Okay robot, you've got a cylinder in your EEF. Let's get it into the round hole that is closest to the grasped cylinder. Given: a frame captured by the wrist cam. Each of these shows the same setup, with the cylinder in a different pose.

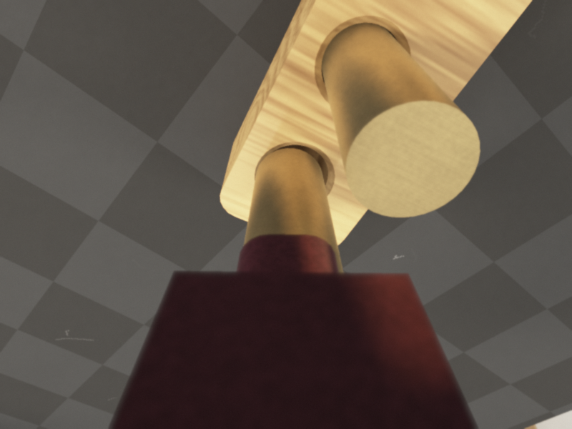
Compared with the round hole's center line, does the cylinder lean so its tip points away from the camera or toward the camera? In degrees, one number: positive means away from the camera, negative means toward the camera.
8.1

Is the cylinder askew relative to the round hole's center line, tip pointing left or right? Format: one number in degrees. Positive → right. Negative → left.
-0.5
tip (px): (289, 180)
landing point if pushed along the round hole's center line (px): (289, 176)

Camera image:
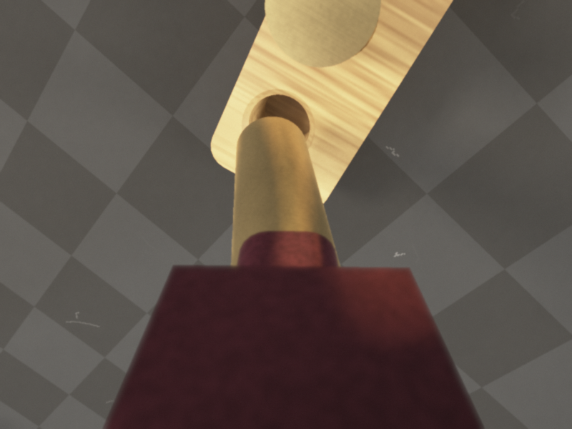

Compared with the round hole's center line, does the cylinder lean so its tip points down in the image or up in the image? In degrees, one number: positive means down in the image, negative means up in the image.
-11.4

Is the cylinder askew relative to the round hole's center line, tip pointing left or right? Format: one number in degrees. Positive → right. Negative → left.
-13.6
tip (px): (271, 150)
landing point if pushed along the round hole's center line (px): (283, 134)
